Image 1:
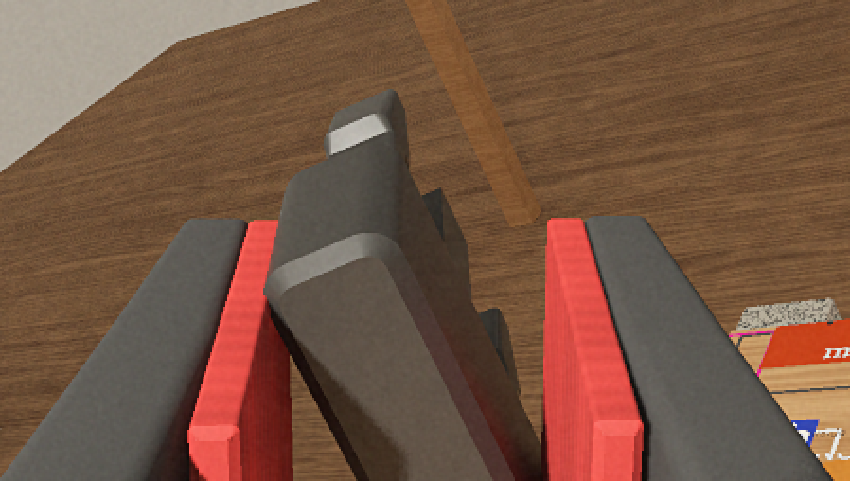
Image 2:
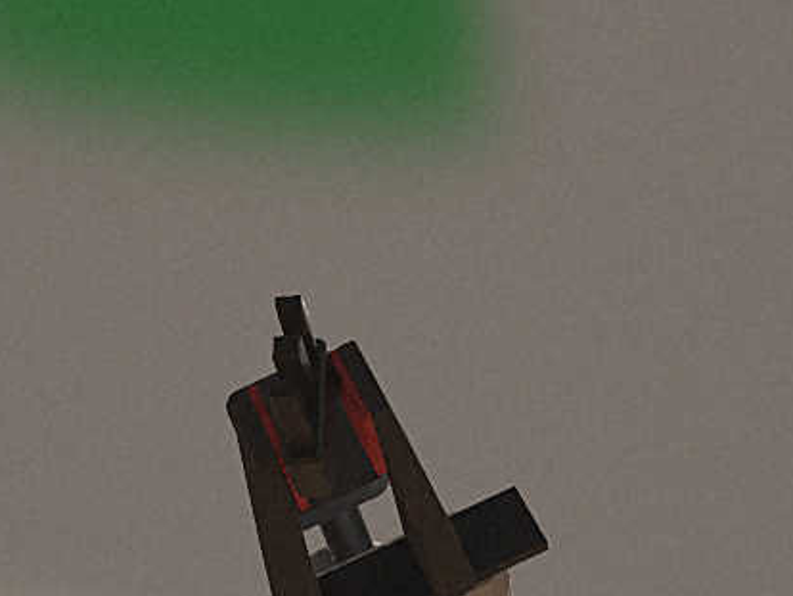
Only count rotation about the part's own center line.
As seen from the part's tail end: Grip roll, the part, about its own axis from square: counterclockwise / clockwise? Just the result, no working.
counterclockwise
